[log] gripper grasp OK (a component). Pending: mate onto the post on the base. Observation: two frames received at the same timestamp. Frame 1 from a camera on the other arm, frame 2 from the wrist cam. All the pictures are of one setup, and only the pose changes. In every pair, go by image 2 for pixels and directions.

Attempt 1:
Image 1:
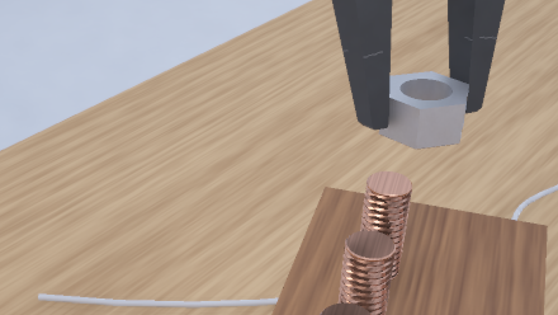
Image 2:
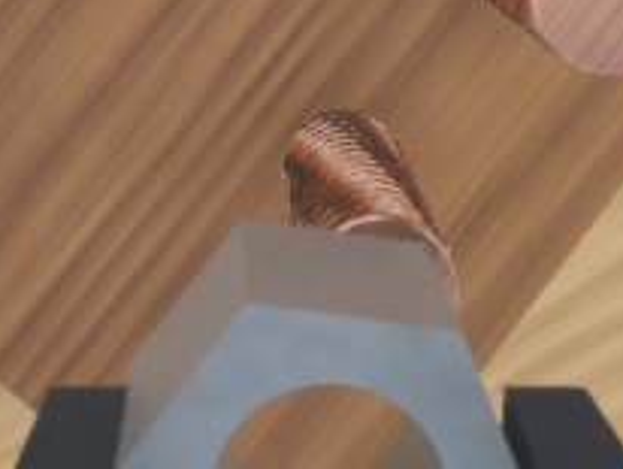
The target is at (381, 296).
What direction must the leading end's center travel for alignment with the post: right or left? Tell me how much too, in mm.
6 mm right
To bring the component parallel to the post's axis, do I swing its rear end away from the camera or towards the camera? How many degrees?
3 degrees towards
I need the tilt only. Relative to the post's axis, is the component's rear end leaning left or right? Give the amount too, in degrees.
0 degrees
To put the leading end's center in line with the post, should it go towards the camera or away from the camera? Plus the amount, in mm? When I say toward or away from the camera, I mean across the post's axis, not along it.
2 mm away

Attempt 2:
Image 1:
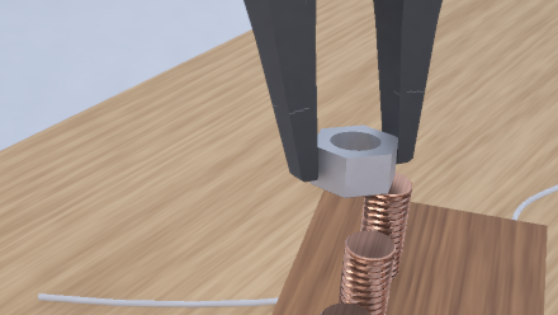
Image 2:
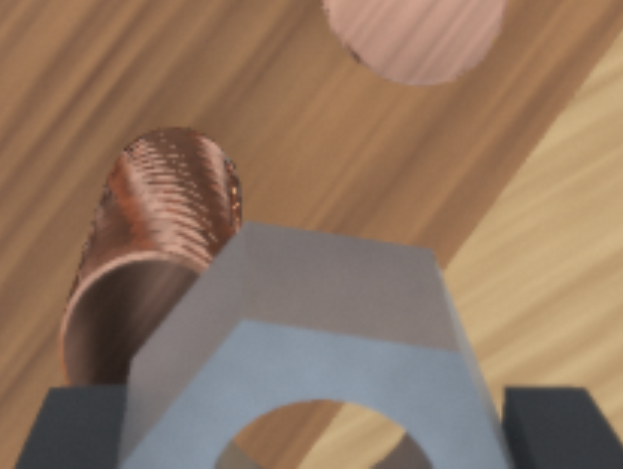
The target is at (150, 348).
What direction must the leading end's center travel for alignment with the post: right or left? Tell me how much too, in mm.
10 mm left
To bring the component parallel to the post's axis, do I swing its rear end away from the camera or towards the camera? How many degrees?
8 degrees towards
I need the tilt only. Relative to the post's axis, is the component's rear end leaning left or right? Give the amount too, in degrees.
2 degrees left
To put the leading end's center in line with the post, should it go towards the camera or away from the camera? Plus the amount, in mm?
1 mm towards

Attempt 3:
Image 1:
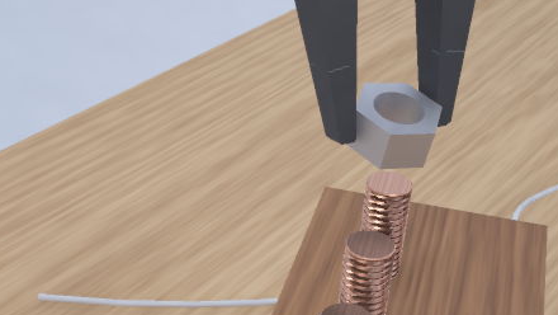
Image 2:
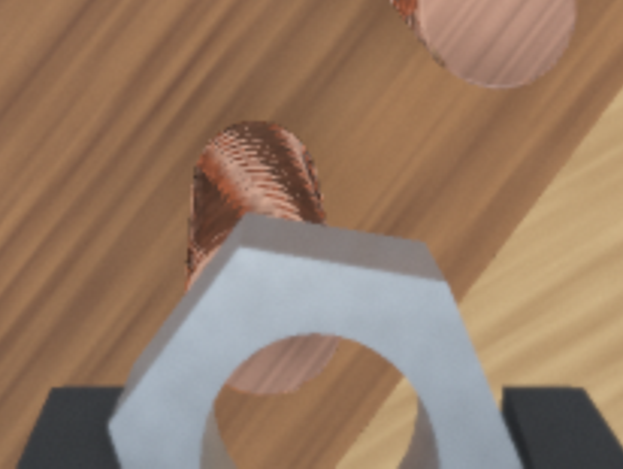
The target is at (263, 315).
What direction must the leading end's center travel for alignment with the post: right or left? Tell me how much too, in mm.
3 mm left
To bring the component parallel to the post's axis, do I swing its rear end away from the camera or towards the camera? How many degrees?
11 degrees away
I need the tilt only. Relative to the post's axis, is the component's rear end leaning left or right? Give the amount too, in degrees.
2 degrees left
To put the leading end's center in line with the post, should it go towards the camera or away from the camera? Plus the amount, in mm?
1 mm away

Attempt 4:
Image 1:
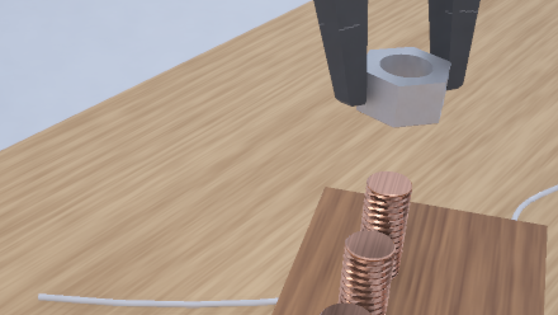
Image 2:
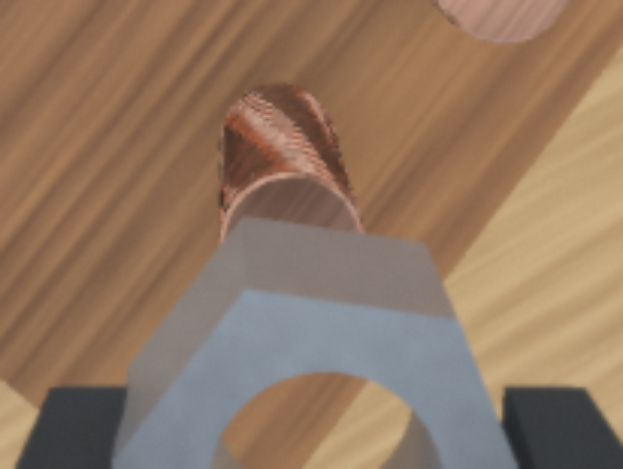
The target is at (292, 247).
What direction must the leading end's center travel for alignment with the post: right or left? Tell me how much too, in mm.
0 mm
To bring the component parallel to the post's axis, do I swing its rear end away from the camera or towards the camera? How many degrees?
0 degrees
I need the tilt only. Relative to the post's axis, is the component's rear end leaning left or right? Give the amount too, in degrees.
0 degrees
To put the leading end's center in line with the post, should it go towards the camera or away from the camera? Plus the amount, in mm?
0 mm

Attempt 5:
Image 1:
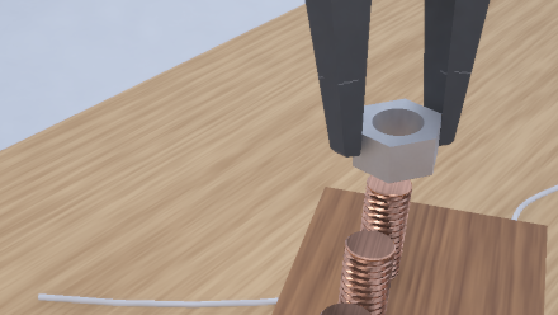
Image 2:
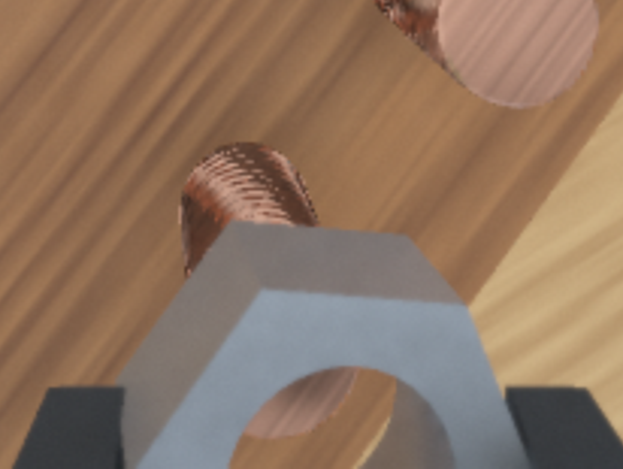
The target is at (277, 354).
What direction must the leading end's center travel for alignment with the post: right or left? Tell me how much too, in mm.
1 mm left
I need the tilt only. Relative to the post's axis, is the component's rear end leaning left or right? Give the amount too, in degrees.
5 degrees right
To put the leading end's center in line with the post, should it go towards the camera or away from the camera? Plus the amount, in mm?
2 mm away

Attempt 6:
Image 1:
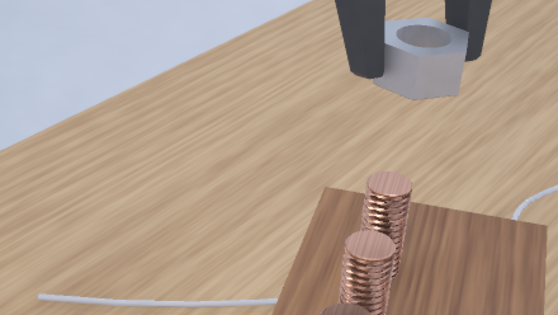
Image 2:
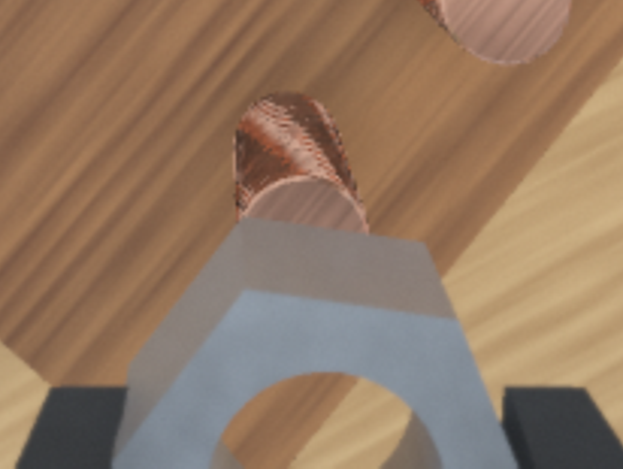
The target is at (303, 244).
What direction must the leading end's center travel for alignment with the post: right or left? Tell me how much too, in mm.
1 mm right
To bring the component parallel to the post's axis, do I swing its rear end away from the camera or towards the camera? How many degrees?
0 degrees
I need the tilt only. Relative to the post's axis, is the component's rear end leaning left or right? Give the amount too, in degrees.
0 degrees
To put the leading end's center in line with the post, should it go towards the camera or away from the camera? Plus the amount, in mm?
3 mm away
